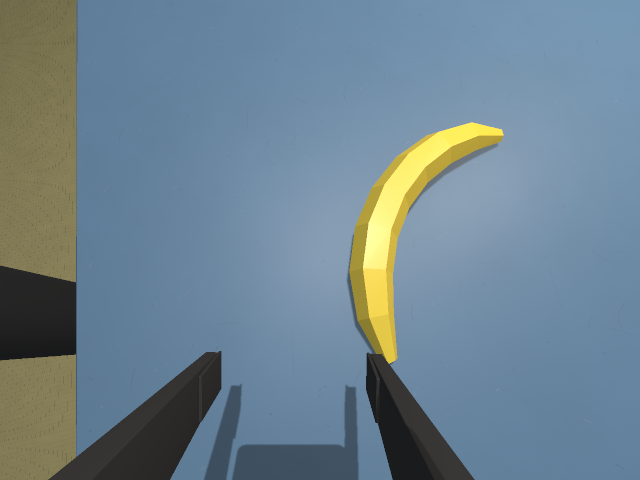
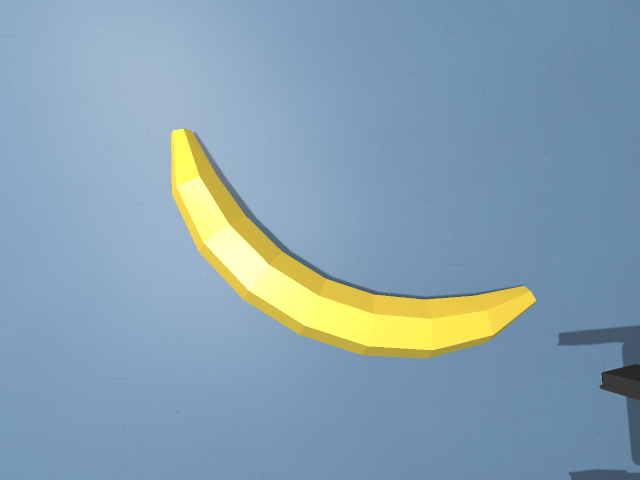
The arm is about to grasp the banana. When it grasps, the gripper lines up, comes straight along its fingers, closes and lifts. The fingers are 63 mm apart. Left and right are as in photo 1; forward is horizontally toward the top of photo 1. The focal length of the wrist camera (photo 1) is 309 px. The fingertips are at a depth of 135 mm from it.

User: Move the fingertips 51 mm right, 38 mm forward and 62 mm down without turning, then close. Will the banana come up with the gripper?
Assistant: Yes.

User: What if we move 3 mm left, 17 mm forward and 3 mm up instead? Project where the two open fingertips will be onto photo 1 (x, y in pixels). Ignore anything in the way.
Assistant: (215, 330) and (357, 331)

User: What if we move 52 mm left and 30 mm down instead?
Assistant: (139, 363) and (258, 364)

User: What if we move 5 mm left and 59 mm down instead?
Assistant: (241, 359) and (343, 360)

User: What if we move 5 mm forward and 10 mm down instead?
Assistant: (229, 355) and (362, 356)
